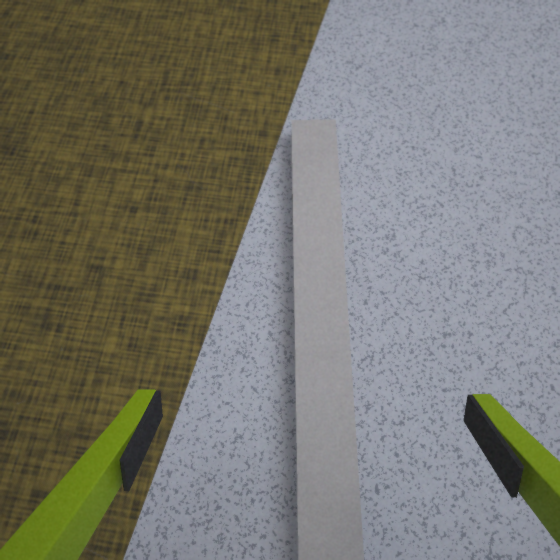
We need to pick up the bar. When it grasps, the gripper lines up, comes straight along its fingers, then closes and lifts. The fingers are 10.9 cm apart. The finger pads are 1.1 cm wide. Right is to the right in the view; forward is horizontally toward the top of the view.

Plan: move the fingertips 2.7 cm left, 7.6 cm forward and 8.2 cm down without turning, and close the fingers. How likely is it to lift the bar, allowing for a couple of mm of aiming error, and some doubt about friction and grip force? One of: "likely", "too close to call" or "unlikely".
too close to call
